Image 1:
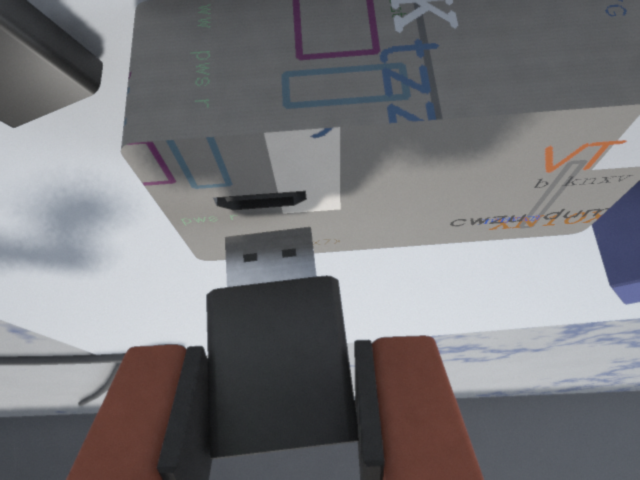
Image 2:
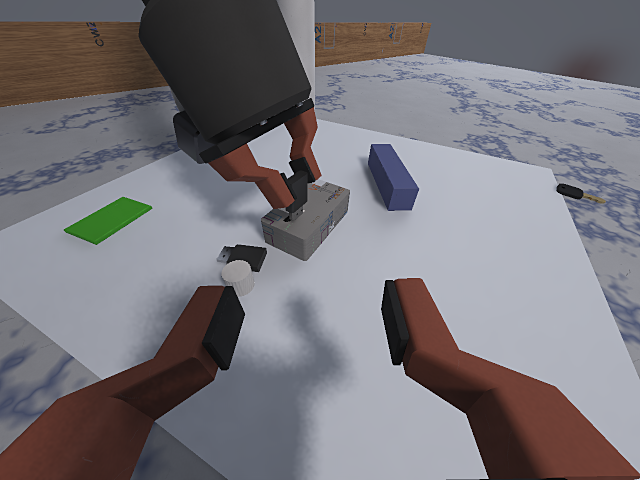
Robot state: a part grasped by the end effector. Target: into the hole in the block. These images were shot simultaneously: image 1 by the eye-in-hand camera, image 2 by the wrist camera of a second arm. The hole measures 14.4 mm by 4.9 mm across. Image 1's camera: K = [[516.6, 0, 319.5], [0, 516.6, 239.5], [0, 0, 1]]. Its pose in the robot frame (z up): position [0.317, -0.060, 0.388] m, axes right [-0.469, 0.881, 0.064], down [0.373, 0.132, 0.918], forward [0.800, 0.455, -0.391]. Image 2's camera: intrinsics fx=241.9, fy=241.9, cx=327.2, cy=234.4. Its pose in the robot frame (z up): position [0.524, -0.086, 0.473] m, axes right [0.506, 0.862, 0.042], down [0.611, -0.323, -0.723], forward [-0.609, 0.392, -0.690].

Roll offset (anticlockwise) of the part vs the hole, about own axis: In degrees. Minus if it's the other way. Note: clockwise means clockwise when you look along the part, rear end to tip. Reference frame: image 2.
0.3
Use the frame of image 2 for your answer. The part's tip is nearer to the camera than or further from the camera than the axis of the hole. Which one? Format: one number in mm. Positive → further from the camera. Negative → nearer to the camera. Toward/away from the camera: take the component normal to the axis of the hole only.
-3.2
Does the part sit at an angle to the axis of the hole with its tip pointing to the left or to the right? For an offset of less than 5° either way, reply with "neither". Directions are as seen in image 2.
neither
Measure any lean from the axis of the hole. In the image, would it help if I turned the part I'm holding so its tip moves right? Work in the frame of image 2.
Yes
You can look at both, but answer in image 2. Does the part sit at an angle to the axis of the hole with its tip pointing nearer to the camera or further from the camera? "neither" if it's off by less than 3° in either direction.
neither
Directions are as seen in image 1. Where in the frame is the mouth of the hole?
x=261, y=201
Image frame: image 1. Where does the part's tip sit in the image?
x=269, y=236
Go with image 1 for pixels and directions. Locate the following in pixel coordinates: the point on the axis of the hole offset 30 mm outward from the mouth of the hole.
x=265, y=399
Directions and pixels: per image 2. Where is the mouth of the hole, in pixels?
x=290, y=216
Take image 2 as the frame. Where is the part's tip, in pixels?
x=297, y=215
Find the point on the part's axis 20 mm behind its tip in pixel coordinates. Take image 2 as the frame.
x=296, y=193
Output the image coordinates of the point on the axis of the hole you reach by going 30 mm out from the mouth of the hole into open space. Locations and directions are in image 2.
x=288, y=183
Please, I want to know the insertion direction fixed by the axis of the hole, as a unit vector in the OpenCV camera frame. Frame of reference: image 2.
[-0.04, 0.72, 0.69]
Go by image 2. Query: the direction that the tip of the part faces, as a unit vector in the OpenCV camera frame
[-0.07, 0.75, 0.66]
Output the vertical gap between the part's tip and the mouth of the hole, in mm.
3.5
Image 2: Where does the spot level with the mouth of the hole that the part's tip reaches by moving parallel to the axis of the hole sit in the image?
x=297, y=219
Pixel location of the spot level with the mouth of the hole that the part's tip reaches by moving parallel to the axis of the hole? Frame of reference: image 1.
x=269, y=217
